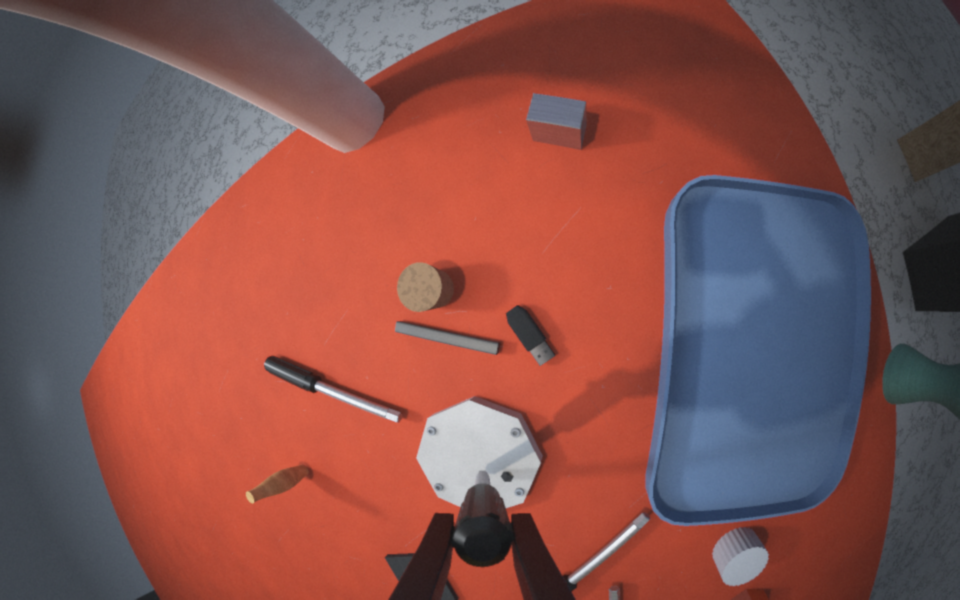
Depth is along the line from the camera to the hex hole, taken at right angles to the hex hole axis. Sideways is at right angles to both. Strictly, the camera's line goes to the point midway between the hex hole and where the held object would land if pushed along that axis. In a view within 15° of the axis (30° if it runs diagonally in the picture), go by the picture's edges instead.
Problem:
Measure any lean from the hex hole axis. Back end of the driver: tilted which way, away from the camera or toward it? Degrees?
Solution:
Toward the camera, 24°
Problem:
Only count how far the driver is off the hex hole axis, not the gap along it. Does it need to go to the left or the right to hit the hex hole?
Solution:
right
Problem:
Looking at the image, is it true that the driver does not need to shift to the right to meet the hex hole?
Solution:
No
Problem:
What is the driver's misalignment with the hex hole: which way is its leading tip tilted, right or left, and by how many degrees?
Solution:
Left, 5 degrees
